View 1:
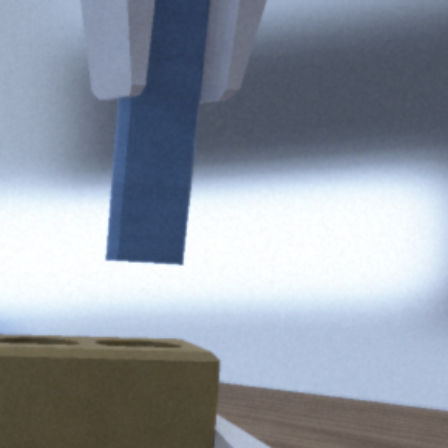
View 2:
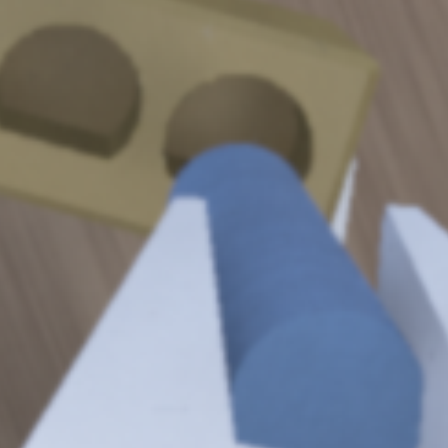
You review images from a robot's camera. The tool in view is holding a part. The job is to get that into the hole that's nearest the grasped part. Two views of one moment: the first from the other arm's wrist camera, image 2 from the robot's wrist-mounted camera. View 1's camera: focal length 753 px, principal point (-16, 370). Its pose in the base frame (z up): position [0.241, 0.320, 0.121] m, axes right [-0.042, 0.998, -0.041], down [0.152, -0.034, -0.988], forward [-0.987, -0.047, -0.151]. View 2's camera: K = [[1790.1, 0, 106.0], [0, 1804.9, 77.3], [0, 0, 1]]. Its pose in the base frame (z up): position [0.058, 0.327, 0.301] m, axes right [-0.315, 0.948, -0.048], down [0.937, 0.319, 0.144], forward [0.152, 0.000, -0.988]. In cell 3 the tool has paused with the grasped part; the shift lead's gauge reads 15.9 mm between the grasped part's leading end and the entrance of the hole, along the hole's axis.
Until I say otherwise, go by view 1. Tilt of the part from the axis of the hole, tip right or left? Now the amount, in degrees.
2.0 deg left
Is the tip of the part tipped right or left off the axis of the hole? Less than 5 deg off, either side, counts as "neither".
neither
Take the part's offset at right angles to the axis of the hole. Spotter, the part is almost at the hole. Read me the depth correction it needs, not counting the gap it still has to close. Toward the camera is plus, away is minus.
-4 mm
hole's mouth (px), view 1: (138, 343)
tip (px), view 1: (143, 263)
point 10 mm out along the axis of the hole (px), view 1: (140, 293)
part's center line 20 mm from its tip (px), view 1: (153, 155)
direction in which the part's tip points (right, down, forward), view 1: [-0.06, 0.99, 0.15]
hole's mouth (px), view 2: (238, 149)
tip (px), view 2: (236, 213)
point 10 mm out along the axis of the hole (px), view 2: (247, 168)
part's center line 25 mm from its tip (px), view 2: (270, 283)
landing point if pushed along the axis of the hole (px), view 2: (224, 180)
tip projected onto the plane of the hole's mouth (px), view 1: (139, 345)
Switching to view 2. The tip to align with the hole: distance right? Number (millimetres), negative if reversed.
+2
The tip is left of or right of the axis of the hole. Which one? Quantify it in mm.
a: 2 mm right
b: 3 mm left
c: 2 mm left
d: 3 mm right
c
